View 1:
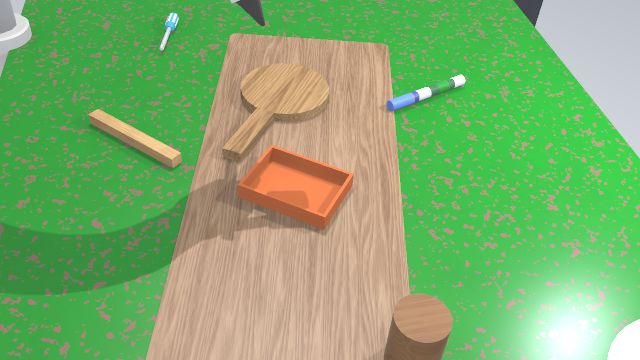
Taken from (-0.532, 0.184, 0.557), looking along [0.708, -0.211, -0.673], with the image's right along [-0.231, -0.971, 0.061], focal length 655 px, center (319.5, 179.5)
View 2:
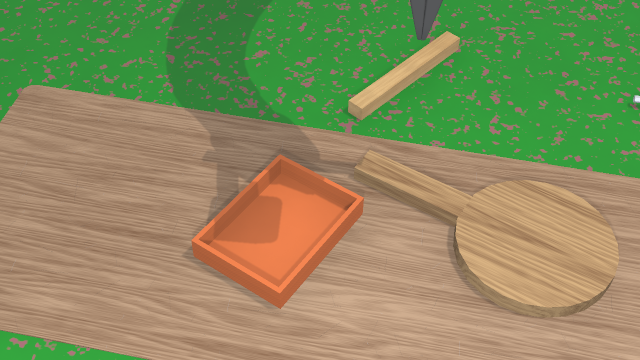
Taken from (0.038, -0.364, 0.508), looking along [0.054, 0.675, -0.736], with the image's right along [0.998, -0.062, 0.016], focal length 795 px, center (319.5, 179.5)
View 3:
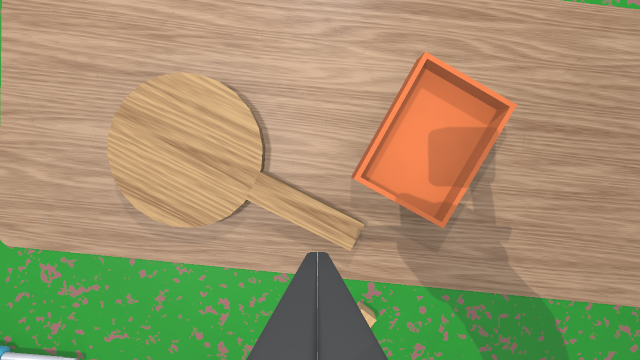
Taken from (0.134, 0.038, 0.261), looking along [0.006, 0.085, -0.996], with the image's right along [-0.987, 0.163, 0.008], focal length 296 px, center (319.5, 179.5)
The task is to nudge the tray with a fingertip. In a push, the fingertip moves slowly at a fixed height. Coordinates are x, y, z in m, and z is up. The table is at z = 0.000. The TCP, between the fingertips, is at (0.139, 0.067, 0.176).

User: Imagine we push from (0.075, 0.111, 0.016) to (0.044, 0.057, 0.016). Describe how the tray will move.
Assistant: It slides along with almost no turn.
